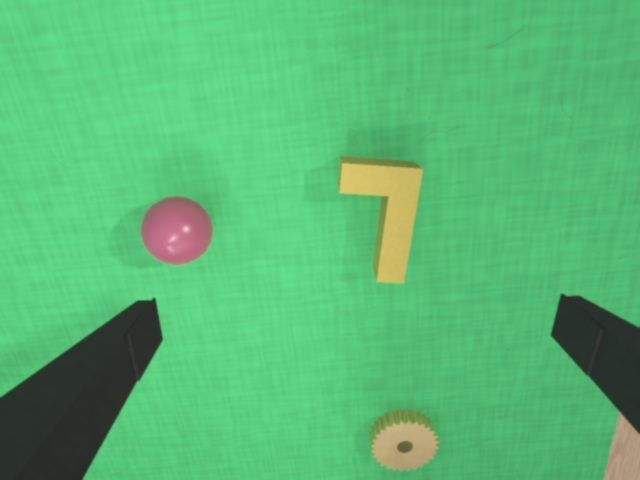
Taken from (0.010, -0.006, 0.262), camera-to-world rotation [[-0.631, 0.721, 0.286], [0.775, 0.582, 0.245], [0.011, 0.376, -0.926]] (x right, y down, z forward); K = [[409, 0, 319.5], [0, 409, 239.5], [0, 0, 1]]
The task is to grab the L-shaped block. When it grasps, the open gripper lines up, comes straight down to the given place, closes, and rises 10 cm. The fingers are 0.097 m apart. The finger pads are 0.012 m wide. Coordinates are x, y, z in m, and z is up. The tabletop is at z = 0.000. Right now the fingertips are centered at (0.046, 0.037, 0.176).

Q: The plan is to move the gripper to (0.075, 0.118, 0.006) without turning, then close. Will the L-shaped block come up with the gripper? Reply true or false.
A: true

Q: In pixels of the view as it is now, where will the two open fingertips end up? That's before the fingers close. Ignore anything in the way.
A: (325, 272) and (464, 271)

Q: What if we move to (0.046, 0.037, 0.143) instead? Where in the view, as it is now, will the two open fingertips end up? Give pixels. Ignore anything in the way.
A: (196, 261) and (499, 258)

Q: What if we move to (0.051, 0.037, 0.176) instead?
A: (149, 332) and (538, 328)

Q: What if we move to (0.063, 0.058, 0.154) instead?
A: (213, 352) and (518, 348)
